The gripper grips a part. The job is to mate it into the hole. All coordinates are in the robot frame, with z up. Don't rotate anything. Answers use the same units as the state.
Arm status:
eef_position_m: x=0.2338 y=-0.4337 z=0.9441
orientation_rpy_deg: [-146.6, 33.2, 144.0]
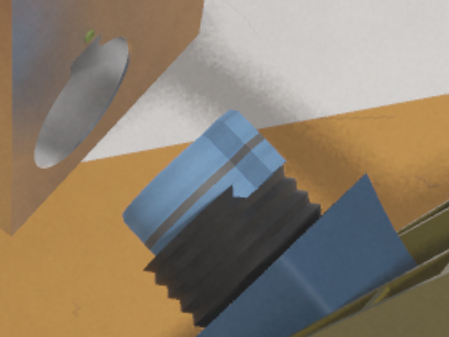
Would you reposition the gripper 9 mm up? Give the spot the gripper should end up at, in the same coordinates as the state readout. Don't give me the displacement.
x=0.2338 y=-0.4337 z=0.9531
